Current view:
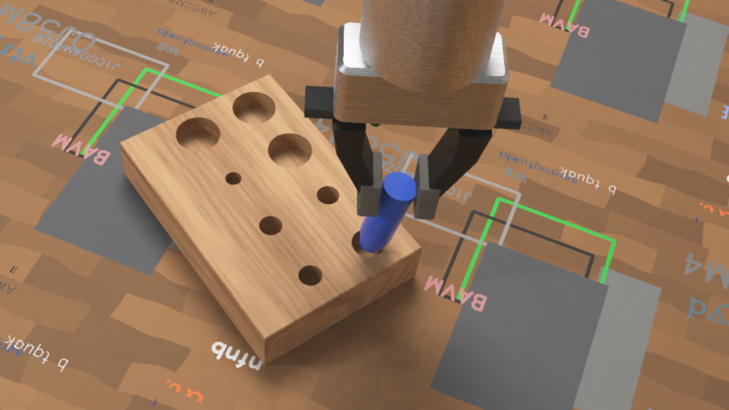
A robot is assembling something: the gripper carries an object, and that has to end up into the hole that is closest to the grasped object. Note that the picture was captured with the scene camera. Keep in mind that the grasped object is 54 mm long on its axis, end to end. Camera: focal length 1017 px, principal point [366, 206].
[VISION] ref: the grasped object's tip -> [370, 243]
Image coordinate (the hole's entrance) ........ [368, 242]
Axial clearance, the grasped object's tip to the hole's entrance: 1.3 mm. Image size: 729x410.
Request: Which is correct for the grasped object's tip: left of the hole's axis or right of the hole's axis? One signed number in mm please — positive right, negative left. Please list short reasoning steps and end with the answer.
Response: Tip at [370, 243], hole at [368, 242]
Gap along the axis ≈ 1.3 mm
Pushed straight in, it lands at [370, 244]
Its miss has a component of 2.2 px right
Scale that way ≈ 1.87 px/mm
Offset = 2.2 / 1.87 = 1.2 mm
So: 1.2

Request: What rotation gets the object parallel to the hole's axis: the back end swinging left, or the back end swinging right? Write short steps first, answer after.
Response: Tip at [370, 243]
50 mm back along its center line: [398, 190]
If it were straight, that would be at [379, 187]
The difference has a component of 18.8 px right
At about 2.02 px/mm, that's 18.8 / 2.02 = 9.3 mm
Its back end leans asin(9.3 / 50) = 11° that way, so its tip points left
So: left

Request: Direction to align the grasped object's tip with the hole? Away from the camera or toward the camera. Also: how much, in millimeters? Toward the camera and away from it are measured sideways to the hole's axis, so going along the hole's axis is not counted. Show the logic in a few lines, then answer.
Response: Tip at [370, 243], hole at [368, 242]
Gap along the axis ≈ 1.3 mm
Pushed straight in, it lands at [370, 244]
Its miss has a component of 1.4 px toward the camera
Scale that way ≈ 1.55 px/mm
Offset = 1.4 / 1.55 = 0.9 mm
So: away, 0.9 mm
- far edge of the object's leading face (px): [371, 234]
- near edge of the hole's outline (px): [365, 256]
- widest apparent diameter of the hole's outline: 33 px
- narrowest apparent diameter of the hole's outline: 28 px
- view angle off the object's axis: 36°
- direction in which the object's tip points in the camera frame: [-0.27, 0.55, 0.79]
